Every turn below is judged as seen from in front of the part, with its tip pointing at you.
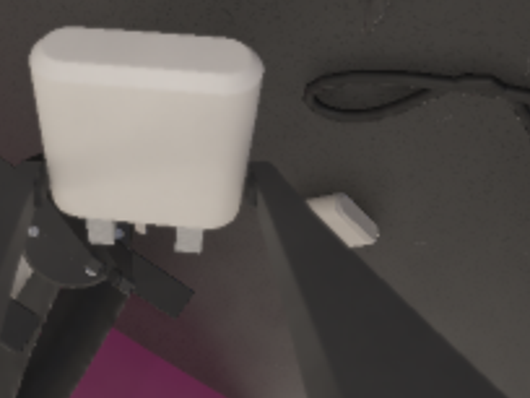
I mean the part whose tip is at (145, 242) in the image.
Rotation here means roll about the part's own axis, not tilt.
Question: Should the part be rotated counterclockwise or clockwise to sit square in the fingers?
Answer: Clockwise
